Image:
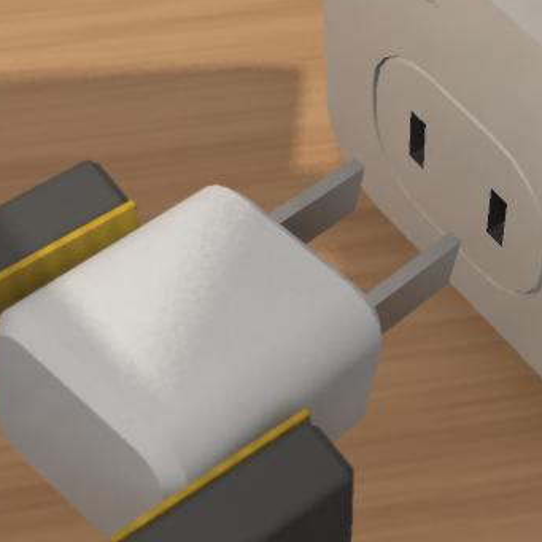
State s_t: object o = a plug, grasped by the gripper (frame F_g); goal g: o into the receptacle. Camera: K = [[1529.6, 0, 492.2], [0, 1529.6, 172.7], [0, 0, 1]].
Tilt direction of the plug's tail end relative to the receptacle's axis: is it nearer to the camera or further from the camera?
Nearer
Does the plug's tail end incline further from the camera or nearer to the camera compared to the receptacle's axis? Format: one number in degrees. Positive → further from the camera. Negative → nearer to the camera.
-14.2
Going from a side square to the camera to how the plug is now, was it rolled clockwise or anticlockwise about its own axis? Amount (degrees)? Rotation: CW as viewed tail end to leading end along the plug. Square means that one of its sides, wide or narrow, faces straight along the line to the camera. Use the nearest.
Anticlockwise, 26.6°
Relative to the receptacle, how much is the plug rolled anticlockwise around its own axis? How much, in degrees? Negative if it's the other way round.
-1.8
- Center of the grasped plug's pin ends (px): (403, 219)
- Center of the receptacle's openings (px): (456, 178)
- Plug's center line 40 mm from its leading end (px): (86, 445)
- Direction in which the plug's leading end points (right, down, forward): [0.62, -0.45, 0.65]
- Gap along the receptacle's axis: 7 mm
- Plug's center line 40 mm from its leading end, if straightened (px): (43, 439)
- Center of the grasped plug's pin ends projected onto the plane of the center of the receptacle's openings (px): (459, 185)
